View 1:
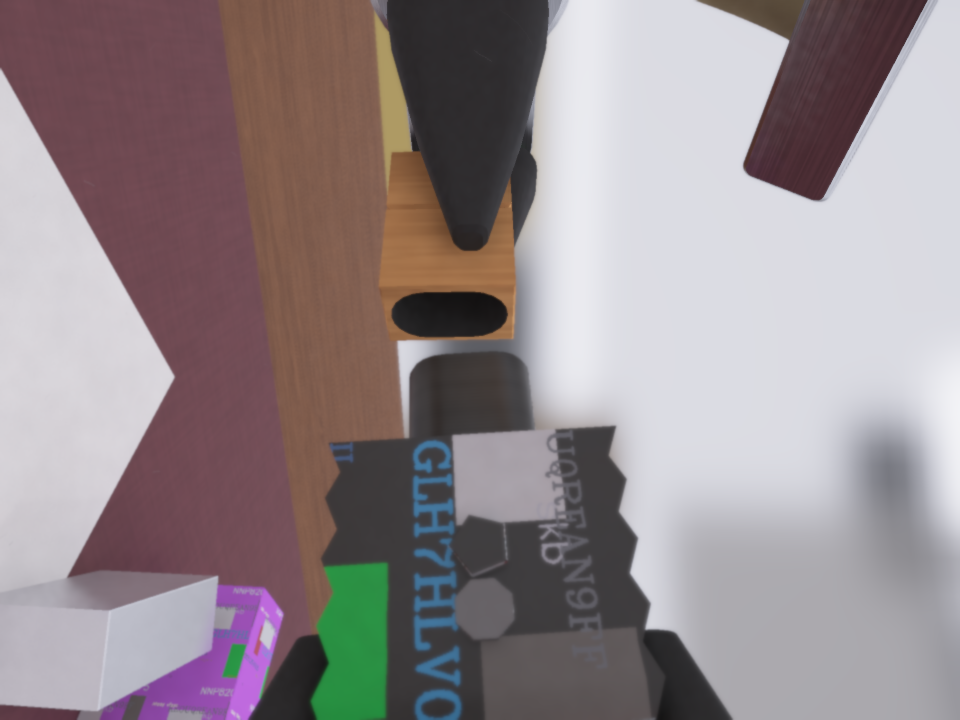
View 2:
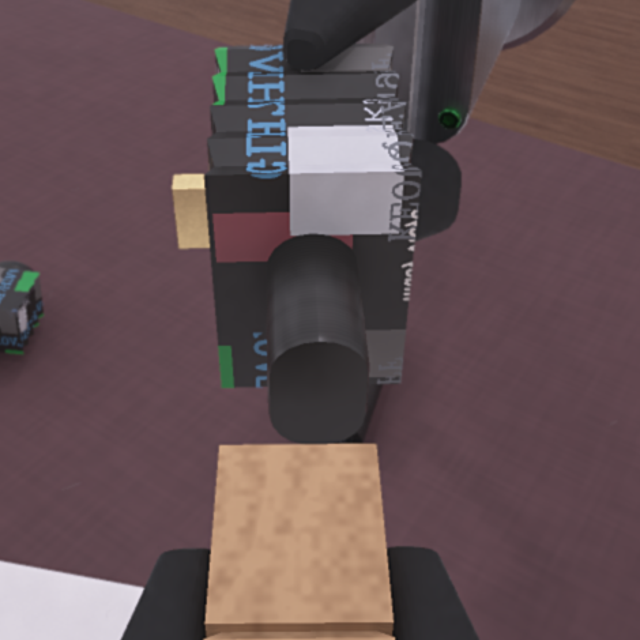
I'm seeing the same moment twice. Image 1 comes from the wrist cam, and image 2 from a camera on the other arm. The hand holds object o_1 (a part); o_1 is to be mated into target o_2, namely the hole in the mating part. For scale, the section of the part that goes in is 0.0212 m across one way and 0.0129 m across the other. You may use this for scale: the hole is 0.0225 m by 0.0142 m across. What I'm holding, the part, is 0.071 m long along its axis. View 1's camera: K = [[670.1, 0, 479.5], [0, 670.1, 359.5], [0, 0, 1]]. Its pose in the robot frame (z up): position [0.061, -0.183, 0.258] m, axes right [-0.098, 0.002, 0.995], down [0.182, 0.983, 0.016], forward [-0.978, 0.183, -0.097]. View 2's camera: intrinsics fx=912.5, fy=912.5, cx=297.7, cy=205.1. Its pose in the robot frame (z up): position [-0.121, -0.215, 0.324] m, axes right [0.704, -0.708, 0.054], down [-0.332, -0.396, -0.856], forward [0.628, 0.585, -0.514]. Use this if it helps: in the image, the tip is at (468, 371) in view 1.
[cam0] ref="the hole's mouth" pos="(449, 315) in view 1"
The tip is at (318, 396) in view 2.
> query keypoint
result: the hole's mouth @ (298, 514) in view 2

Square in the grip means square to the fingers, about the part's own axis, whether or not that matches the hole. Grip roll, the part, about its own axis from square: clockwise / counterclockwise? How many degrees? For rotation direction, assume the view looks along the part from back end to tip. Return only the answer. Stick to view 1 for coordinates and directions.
0.0°
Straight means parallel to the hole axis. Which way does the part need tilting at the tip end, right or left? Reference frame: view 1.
Right
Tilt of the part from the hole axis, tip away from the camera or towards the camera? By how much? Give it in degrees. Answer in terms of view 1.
Towards, 1.2°
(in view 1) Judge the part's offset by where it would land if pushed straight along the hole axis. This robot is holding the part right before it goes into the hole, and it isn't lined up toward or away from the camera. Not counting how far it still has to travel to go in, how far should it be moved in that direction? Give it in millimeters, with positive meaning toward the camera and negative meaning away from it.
-2.8 mm
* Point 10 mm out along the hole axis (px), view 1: (448, 358)
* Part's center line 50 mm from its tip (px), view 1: (487, 680)
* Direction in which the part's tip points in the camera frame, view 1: [-0.06, -0.84, 0.54]
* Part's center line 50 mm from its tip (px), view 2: (304, 164)
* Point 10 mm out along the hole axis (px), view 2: (297, 445)
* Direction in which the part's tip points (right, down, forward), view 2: [0.03, 0.62, -0.78]
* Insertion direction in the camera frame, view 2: [0.01, 0.58, -0.81]
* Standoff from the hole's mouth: 1.47 cm
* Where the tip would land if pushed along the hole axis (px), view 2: (321, 493)
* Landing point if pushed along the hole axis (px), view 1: (468, 306)
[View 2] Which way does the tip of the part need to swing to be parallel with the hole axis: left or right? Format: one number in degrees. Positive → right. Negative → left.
-1.2
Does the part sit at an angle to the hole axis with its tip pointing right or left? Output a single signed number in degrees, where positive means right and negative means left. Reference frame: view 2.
1.2
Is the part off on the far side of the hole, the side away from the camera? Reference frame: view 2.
No
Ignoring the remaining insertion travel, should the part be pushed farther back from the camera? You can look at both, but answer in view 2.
Yes.
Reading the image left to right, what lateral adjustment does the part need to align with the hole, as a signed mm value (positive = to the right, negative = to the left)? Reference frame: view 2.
-2.7 mm
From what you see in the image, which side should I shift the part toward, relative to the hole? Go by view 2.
The left
